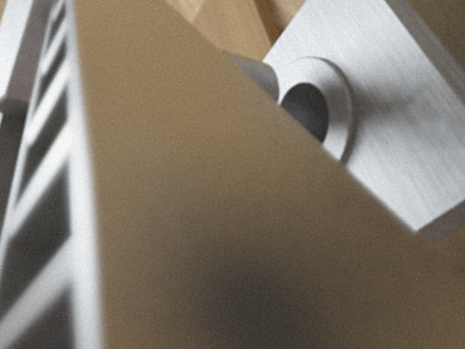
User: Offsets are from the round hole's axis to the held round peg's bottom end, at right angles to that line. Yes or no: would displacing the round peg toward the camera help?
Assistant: Yes
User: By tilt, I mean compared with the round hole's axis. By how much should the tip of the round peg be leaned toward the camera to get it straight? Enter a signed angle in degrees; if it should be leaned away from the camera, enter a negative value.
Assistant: 5°
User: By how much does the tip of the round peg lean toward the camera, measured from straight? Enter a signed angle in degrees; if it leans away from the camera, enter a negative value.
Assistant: -5°
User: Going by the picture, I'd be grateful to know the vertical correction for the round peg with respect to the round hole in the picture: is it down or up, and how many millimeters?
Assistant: Down, 3.6 mm
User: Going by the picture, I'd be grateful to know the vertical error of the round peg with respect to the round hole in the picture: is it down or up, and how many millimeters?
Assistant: Up, 3.6 mm
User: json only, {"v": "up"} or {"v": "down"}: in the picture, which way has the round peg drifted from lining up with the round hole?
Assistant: {"v": "up"}
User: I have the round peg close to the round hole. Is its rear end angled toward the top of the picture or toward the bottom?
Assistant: Top
